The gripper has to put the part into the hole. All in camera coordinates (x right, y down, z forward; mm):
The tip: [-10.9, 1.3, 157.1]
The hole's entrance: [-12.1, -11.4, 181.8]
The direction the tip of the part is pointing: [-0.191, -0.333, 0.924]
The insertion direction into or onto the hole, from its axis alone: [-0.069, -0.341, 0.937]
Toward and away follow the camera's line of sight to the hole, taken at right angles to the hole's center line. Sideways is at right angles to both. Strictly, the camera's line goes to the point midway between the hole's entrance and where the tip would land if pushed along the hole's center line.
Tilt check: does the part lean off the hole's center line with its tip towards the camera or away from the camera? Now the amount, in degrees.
0°

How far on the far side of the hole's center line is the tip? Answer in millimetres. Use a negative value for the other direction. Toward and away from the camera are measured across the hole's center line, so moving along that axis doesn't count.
3.4

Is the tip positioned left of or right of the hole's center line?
Left

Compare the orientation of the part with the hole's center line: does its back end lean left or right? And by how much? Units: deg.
Right, 7°
